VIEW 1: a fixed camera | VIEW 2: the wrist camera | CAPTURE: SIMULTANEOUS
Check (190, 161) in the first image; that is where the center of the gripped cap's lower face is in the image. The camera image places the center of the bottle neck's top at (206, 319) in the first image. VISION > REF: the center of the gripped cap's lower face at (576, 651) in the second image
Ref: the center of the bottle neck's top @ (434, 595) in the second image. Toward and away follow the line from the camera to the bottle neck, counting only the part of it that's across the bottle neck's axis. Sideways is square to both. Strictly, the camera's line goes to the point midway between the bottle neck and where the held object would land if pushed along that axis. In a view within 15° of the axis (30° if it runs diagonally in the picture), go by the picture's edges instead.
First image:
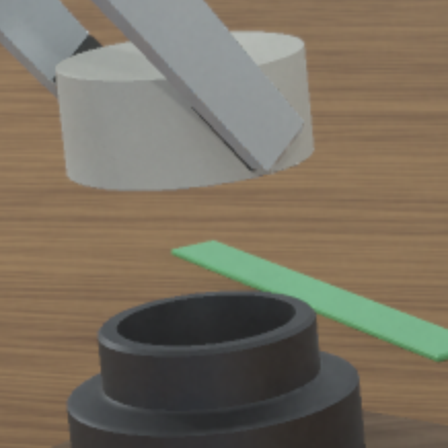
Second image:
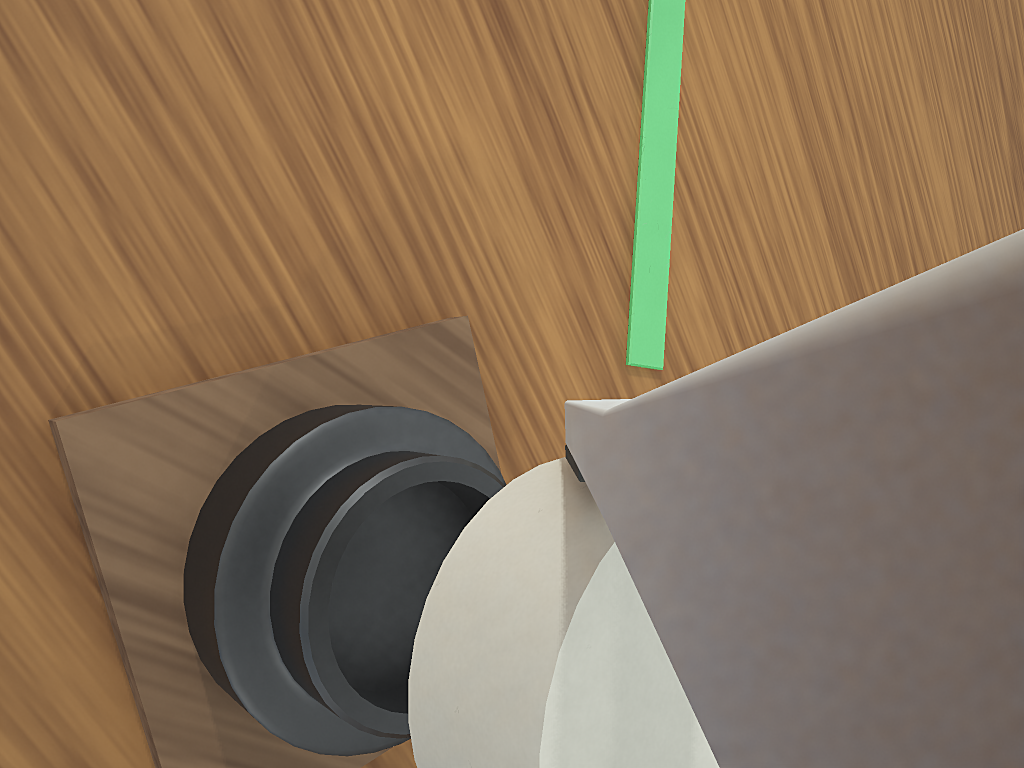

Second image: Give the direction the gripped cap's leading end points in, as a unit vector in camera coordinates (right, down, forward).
[-0.62, 0.00, 0.78]
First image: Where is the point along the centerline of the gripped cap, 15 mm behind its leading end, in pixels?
(184, 101)
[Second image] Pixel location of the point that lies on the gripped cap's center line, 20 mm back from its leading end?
(677, 690)
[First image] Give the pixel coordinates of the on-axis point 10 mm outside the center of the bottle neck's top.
(202, 280)
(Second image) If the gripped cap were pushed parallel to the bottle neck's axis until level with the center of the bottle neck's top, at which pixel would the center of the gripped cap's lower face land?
(434, 595)
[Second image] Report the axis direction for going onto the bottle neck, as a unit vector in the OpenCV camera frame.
[-0.63, 0.00, 0.78]
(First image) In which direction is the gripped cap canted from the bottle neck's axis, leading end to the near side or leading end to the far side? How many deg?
0°
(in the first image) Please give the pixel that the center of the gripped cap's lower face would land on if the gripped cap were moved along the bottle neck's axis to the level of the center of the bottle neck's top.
(206, 319)
